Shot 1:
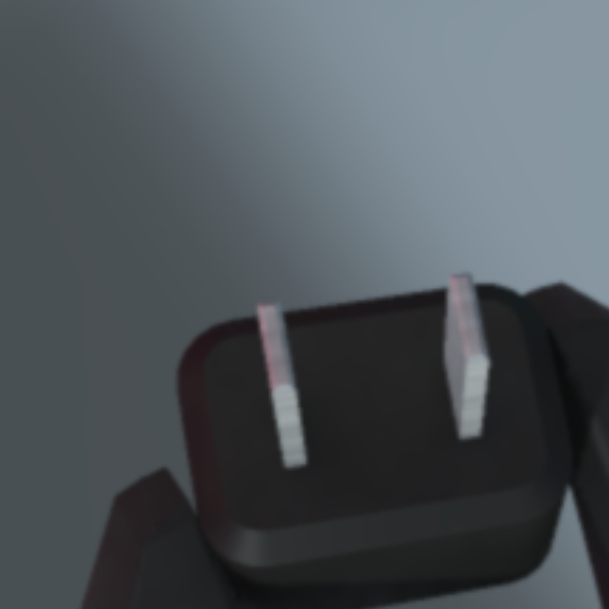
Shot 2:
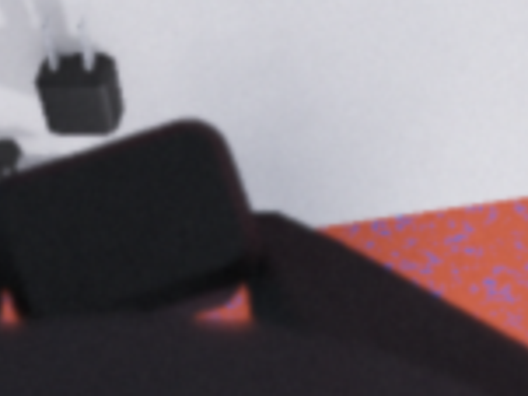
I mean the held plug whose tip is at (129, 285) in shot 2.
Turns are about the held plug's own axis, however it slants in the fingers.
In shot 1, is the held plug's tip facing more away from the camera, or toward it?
toward

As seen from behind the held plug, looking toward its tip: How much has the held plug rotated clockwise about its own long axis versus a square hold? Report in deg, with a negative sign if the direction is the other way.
-18

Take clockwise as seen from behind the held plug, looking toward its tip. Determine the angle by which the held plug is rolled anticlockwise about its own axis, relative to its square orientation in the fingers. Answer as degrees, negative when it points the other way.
18

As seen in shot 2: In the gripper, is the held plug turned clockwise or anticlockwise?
anticlockwise

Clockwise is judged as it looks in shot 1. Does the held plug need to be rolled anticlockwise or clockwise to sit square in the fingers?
anticlockwise
